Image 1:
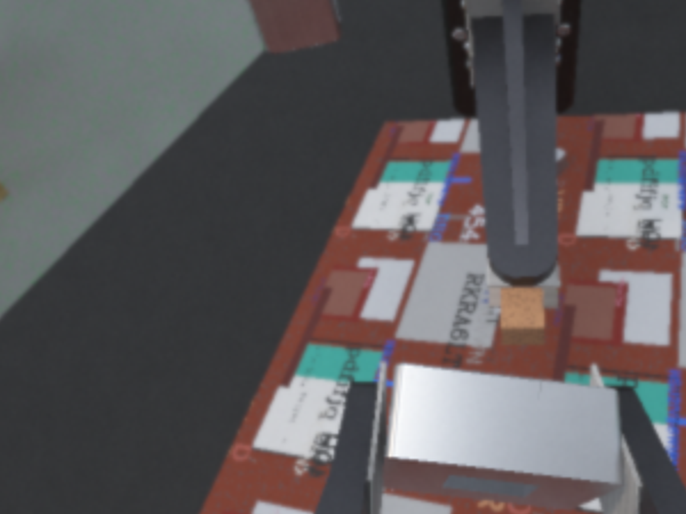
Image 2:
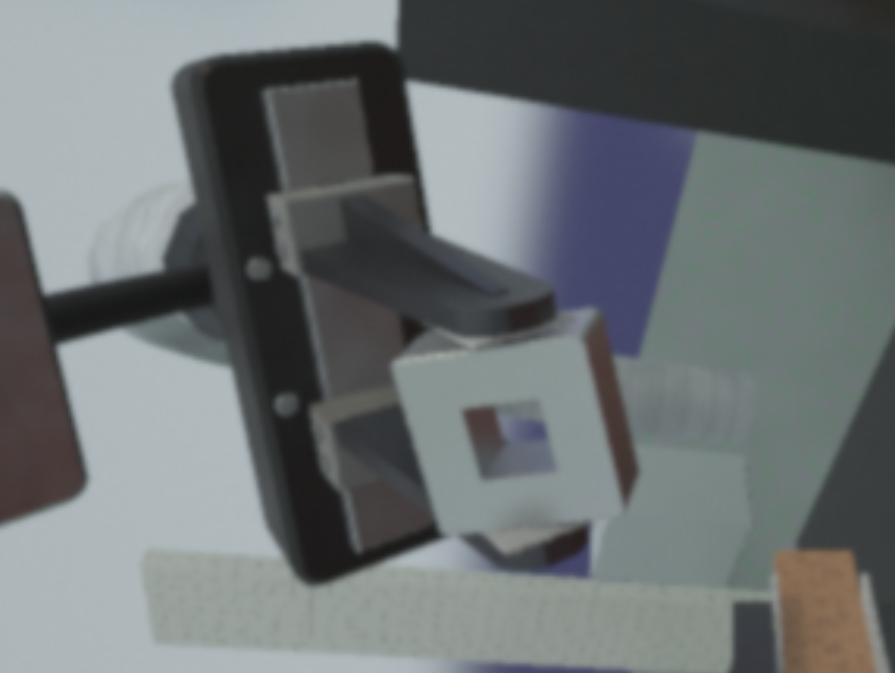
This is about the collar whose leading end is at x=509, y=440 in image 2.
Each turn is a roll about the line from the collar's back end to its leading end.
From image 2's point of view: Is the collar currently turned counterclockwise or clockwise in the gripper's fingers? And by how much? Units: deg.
Counterclockwise, 4 degrees
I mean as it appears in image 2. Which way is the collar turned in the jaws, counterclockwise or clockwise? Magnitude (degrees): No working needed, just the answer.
Counterclockwise, 4 degrees
